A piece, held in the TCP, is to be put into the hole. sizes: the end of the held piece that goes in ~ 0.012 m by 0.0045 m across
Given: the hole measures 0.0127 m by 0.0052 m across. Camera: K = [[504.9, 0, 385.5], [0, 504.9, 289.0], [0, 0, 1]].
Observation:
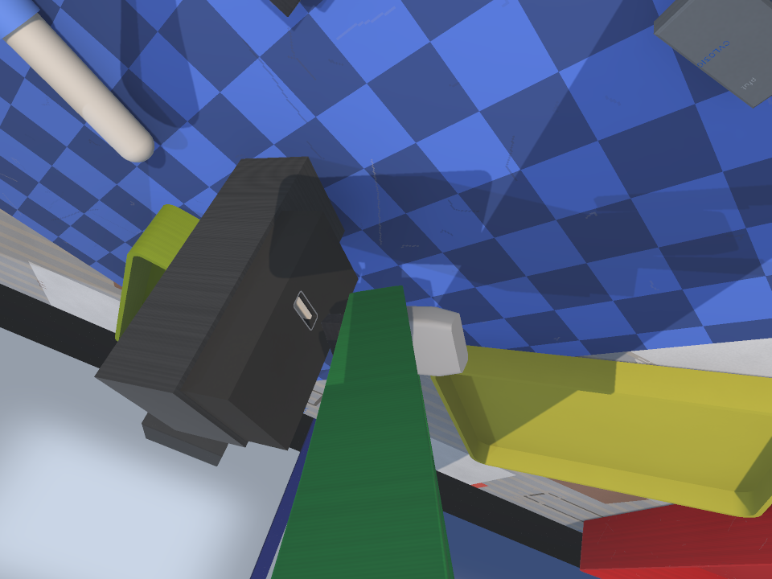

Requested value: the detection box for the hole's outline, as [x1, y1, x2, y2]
[293, 291, 317, 330]
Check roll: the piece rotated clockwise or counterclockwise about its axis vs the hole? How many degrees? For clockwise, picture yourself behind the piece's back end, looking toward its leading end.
21° clockwise
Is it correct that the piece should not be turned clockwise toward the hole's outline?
Yes
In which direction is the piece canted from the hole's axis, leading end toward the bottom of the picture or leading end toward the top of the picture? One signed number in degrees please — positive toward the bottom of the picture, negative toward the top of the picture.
3
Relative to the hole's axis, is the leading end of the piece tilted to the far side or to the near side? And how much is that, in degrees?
5° to the far side
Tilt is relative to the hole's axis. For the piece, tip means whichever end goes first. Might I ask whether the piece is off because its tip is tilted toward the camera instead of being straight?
No
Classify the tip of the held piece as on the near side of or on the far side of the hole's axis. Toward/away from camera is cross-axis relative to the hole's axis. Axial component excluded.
near side
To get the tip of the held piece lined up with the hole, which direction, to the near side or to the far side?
far side
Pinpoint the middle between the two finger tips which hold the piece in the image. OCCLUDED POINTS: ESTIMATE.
[385, 332]
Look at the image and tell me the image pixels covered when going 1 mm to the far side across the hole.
1.8
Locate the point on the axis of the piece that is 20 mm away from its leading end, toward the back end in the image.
[393, 339]
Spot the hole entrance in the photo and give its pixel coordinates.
[306, 311]
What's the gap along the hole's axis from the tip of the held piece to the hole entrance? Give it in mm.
10.2 mm
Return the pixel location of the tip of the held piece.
[330, 335]
